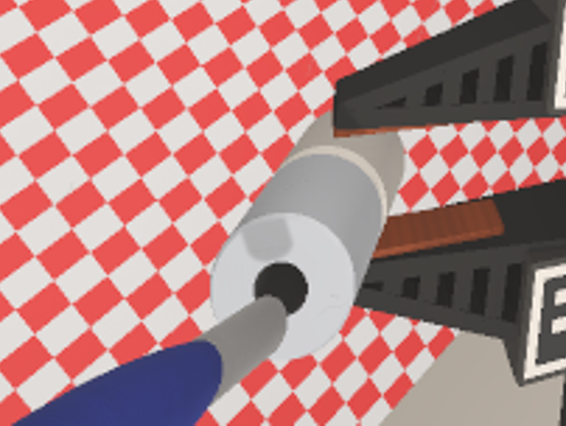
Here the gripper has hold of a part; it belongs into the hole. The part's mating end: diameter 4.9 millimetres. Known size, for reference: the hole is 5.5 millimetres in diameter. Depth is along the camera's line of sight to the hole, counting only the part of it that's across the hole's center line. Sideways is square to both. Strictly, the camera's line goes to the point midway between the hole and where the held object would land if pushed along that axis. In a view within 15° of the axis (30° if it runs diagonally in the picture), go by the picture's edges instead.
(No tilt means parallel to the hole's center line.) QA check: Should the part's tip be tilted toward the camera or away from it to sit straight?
The tip should be tilted 23° toward the camera.
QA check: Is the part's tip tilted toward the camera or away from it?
The tip is tilted 23° away from the camera.
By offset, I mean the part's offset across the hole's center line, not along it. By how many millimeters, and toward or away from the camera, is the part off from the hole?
1.6 mm toward the camera.
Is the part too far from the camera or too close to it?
Too close to the camera, by 1.6 mm.
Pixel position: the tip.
(263,326)
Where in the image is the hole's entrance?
(280,289)
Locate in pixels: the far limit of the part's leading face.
(245,354)
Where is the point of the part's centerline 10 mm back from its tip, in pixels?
(211,364)
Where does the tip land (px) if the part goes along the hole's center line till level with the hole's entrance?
(290,277)
